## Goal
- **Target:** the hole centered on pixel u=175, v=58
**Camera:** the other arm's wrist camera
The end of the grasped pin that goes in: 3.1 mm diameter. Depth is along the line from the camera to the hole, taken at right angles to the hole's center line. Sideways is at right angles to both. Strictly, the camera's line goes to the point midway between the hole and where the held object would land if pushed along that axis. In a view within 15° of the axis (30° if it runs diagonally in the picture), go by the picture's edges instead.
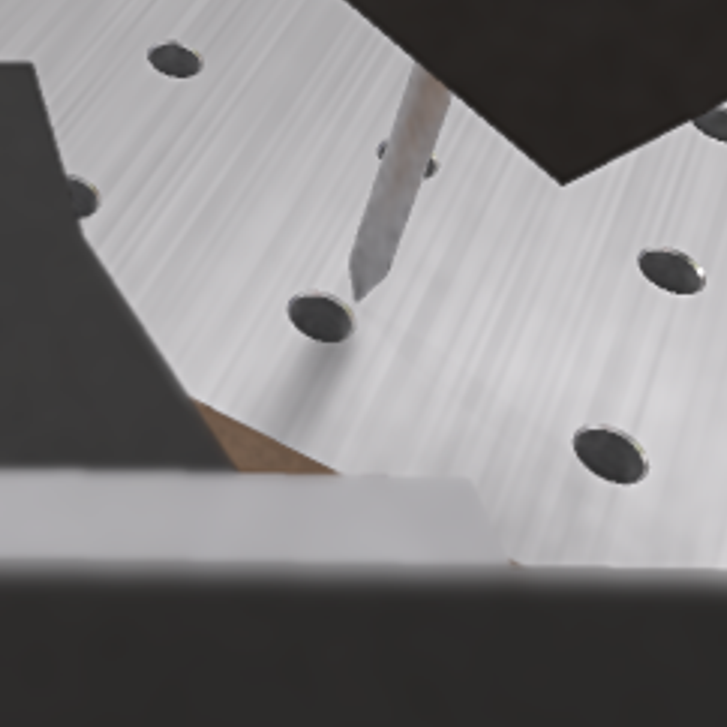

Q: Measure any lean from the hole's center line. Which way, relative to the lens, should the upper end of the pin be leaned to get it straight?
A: Away from the lens

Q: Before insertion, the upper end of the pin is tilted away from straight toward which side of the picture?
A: Left

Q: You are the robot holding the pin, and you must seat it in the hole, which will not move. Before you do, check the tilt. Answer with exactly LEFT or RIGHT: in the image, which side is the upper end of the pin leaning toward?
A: LEFT

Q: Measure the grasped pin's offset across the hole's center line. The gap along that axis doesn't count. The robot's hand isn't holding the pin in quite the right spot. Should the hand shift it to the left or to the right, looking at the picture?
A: It should shift it to the left.

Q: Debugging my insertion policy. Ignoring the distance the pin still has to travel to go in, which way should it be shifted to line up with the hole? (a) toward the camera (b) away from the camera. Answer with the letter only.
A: b

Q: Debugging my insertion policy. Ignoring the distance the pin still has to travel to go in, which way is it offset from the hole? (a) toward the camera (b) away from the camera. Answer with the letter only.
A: a
